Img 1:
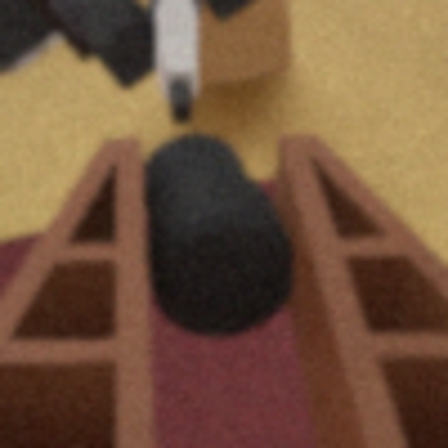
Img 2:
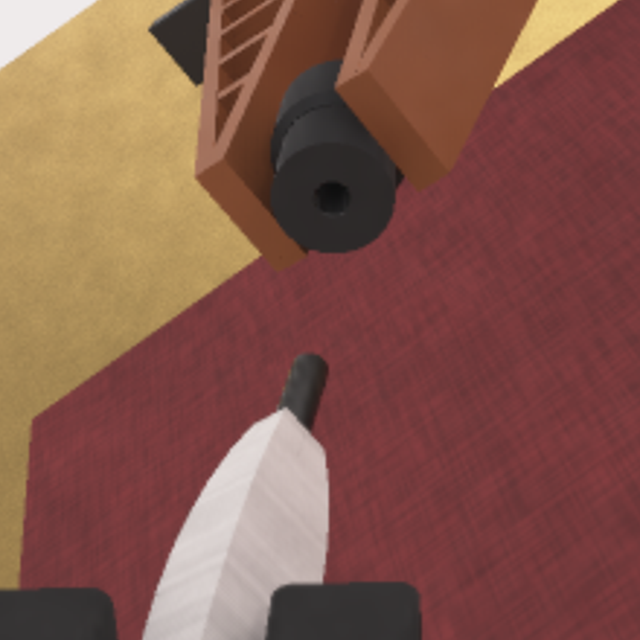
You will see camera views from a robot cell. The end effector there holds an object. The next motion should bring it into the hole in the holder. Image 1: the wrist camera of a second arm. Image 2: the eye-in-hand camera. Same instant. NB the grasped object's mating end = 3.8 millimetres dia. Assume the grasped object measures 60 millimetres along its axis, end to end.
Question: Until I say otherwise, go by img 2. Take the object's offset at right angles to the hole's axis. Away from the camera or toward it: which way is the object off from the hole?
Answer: away
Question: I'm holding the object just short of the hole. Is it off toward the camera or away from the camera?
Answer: It's off away from the camera.
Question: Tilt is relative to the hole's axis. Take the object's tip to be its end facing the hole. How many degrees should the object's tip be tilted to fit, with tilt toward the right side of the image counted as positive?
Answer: -6°
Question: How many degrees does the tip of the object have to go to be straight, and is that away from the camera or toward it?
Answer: 5°, away from the camera
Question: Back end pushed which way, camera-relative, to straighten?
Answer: Toward the camera.
